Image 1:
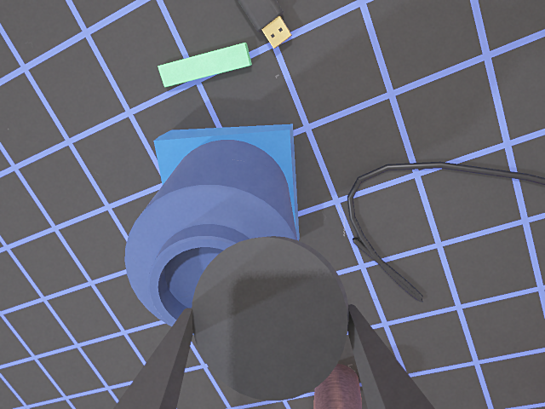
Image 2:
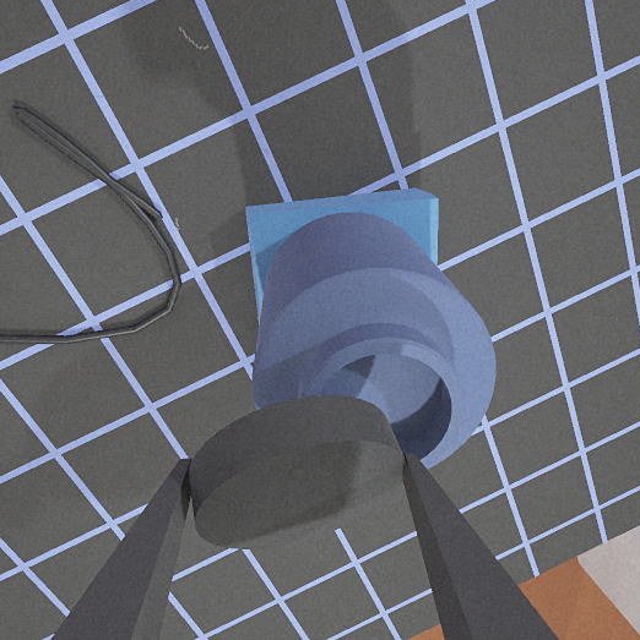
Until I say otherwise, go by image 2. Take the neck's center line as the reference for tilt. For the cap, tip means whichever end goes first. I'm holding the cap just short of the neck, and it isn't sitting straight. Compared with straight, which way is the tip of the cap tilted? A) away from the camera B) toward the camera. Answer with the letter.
B
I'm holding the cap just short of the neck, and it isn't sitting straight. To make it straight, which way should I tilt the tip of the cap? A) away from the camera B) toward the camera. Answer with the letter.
A
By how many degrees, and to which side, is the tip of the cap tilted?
10.4° to the left
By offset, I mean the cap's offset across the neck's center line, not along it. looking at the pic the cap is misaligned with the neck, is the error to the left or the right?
to the left
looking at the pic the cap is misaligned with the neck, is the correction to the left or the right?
to the right
